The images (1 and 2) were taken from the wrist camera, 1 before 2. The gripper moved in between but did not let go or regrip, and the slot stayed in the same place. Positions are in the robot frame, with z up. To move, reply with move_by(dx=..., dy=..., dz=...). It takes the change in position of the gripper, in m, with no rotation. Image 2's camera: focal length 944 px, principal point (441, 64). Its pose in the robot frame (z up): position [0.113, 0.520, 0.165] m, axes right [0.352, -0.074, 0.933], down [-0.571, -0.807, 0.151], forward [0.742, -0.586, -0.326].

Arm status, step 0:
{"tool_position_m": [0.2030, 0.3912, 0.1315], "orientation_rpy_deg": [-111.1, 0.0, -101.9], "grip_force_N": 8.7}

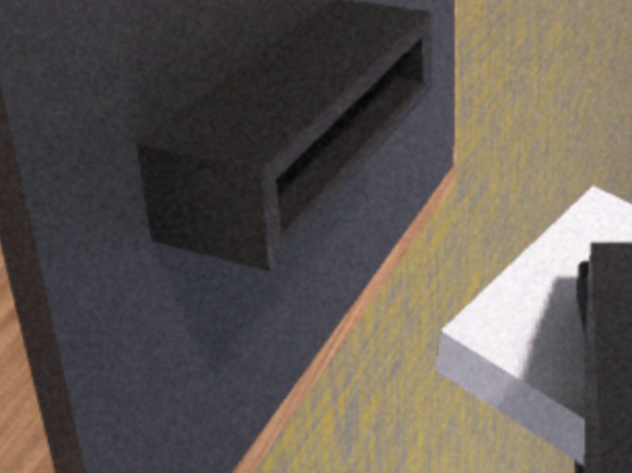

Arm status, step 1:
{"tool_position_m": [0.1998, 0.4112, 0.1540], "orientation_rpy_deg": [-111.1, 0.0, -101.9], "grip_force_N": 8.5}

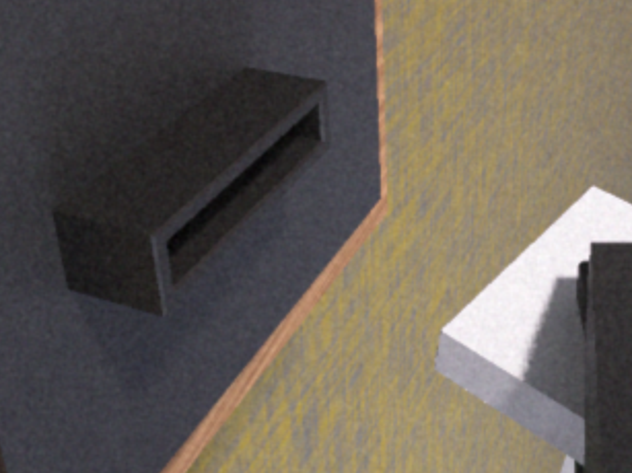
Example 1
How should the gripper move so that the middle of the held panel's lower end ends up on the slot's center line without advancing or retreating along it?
move_by(dx=-0.0013, dy=0.0065, dz=0.0000)

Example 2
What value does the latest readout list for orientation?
[-111.1, 0.0, -101.9]

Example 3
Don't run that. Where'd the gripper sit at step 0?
[0.2030, 0.3912, 0.1315]

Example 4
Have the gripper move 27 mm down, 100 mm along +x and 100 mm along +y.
move_by(dx=0.1000, dy=0.1000, dz=-0.0270)
